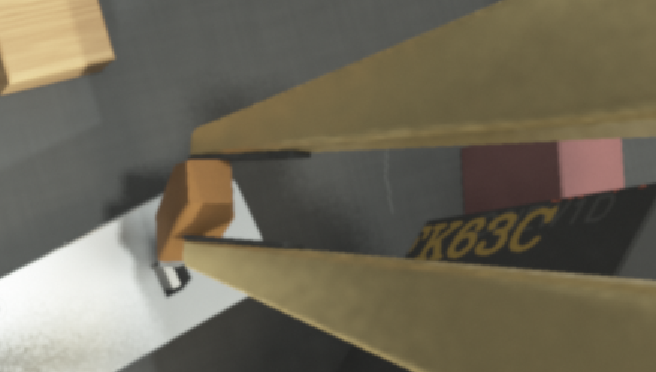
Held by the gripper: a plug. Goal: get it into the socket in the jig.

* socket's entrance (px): (172, 274)
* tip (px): (173, 251)
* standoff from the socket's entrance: 0.3 cm
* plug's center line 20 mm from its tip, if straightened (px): (209, 244)
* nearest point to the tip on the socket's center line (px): (178, 274)
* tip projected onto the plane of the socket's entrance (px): (168, 252)
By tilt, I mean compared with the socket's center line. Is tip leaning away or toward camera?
away
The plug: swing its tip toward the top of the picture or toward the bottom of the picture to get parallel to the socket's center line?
up
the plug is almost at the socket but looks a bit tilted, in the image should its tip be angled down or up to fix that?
its tip should be angled up.
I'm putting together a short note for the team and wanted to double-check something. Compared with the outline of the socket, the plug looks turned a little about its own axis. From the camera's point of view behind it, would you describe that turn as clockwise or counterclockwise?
Clockwise
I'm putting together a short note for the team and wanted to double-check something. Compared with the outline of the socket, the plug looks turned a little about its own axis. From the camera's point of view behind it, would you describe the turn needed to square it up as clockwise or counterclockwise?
Counterclockwise
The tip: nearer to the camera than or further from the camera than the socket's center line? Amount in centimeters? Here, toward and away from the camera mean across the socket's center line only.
0.0 cm
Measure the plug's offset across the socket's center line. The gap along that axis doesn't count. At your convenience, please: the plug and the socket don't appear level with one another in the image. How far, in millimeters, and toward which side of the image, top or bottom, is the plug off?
Toward the top, 6 mm
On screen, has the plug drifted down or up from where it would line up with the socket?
Up
